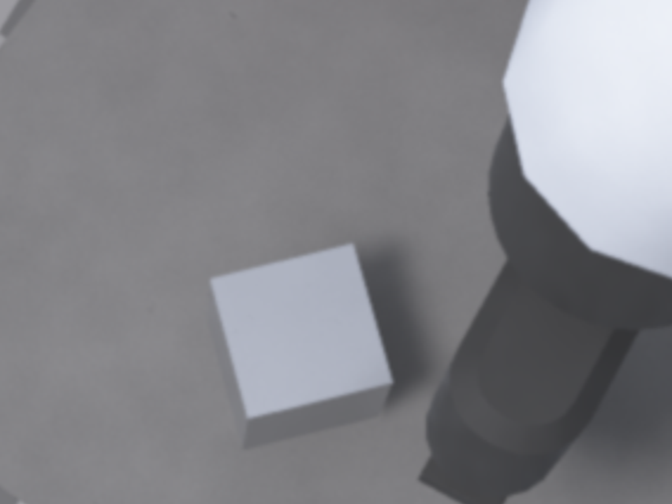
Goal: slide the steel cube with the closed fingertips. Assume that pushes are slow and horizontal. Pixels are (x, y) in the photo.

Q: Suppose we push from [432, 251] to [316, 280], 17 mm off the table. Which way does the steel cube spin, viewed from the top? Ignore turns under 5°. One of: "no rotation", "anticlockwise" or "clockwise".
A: anticlockwise
